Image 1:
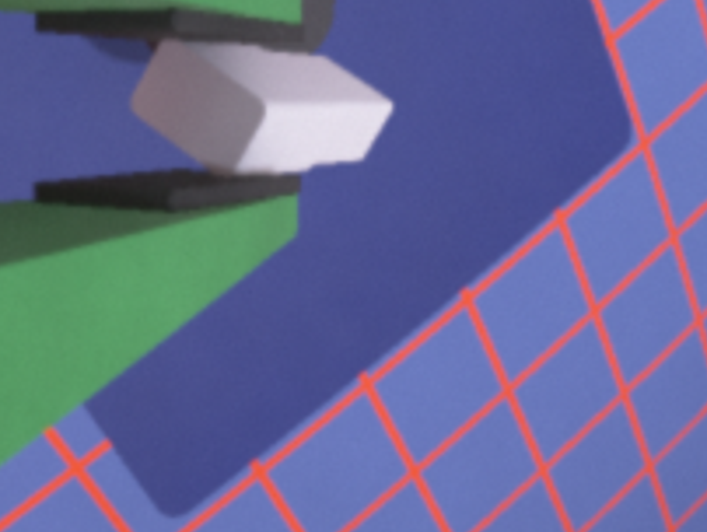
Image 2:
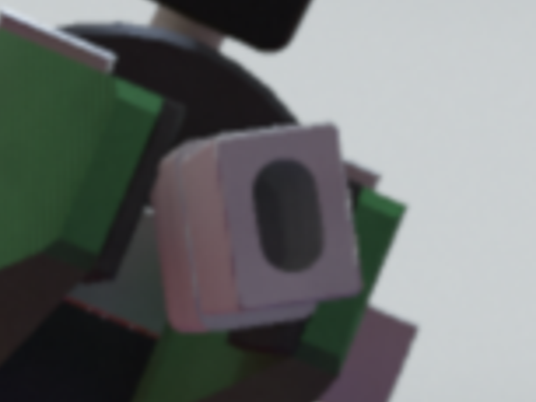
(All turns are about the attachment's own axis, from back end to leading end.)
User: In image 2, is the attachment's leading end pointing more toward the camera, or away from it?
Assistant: toward
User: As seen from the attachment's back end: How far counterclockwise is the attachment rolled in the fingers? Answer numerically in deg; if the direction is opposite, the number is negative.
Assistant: -31
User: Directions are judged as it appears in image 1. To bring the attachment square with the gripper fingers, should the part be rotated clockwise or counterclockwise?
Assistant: counterclockwise
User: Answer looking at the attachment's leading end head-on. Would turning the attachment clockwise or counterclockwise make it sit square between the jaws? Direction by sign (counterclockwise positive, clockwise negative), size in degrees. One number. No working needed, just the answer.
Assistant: -31
